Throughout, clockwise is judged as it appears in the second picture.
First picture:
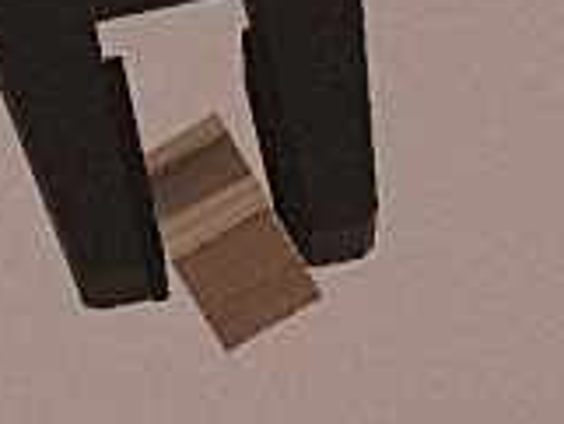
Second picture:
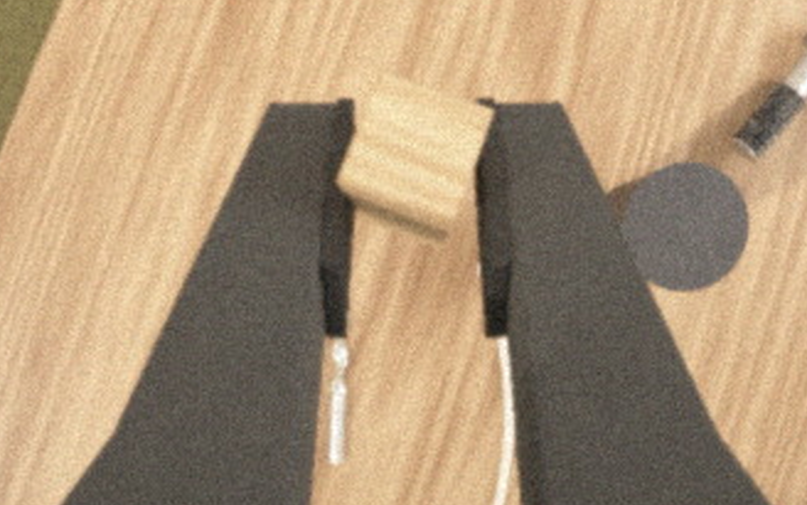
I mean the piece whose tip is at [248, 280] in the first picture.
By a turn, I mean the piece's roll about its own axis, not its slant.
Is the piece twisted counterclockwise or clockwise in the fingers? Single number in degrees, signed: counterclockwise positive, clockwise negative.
-20

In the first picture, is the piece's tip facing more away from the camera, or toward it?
Toward
